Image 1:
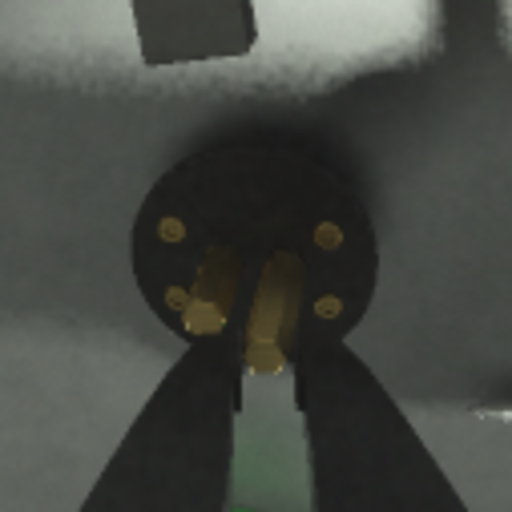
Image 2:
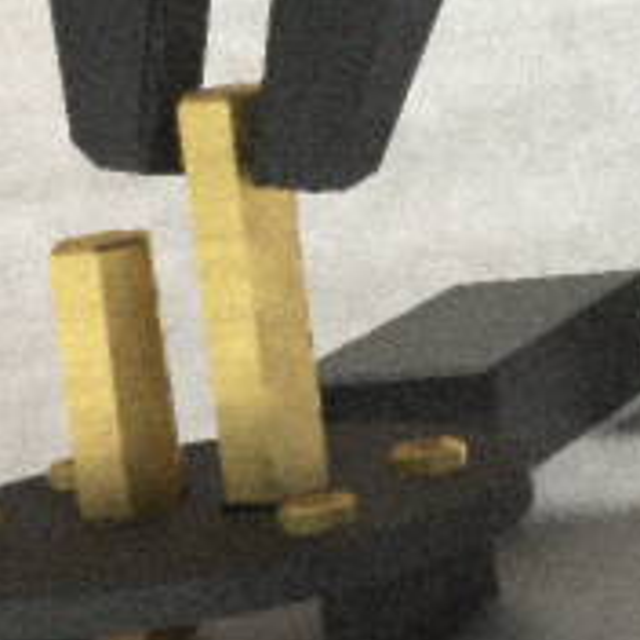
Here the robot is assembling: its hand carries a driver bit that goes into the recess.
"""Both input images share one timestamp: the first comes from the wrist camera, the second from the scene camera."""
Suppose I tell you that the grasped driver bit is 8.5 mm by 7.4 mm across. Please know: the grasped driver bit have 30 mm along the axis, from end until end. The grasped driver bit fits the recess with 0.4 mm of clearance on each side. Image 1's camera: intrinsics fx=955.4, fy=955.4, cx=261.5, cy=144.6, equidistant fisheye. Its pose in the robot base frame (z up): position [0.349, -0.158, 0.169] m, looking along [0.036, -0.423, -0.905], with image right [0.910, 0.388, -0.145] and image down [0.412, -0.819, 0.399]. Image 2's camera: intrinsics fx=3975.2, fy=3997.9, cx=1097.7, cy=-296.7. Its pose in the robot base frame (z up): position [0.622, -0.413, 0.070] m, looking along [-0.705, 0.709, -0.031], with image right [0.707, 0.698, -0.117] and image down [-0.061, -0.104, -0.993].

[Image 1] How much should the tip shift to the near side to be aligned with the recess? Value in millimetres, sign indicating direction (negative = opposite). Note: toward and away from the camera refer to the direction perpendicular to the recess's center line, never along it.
-0.2

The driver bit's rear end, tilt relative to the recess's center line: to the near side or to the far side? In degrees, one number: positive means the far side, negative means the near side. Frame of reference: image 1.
0

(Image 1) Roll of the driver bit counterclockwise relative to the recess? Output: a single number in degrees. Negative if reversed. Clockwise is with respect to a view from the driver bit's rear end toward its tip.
0
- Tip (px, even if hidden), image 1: (286, 266)
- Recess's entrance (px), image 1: (286, 266)
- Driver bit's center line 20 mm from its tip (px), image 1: (272, 323)
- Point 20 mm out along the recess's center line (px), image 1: (272, 324)
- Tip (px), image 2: (279, 495)
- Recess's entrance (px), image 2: (278, 498)
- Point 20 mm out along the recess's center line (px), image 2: (244, 227)
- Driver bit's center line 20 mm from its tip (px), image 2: (245, 224)
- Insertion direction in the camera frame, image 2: [0.12, 0.99, 0.03]
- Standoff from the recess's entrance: 0.2 mm
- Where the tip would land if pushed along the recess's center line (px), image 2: (279, 497)
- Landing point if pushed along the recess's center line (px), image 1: (286, 265)

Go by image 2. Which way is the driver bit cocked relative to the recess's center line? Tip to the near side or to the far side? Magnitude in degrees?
0 degrees
